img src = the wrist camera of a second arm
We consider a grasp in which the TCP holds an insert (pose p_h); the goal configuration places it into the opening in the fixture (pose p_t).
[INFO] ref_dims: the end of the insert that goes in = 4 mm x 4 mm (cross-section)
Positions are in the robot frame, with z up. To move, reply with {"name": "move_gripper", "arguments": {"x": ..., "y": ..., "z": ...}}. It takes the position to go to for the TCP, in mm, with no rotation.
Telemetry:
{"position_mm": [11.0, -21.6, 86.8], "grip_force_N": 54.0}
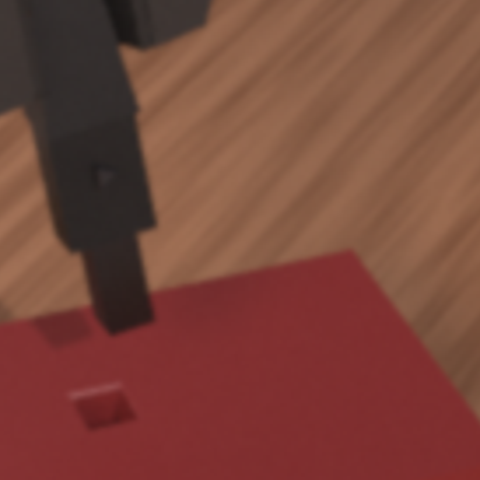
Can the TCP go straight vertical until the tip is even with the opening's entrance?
{"name": "move_gripper", "arguments": {"x": 11.0, "y": -21.6, "z": 78.1}}
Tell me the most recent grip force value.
54.0 N
